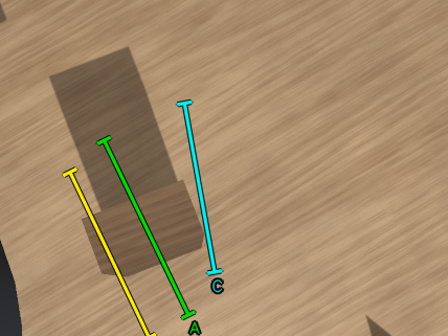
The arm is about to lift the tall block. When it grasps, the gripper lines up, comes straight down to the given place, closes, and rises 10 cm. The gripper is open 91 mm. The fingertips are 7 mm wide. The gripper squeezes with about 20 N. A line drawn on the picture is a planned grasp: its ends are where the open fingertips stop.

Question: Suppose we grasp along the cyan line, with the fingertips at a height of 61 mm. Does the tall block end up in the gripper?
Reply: No
